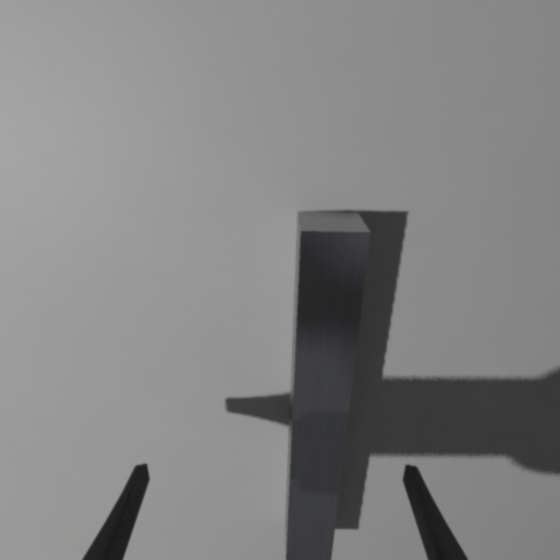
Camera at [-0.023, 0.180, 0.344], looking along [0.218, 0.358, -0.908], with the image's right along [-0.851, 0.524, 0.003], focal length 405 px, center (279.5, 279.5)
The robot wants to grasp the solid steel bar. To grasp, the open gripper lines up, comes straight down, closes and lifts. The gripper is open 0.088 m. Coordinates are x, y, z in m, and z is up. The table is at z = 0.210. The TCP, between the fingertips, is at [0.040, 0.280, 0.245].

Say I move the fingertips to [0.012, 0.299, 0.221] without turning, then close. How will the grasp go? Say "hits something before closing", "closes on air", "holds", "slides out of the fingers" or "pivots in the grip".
holds
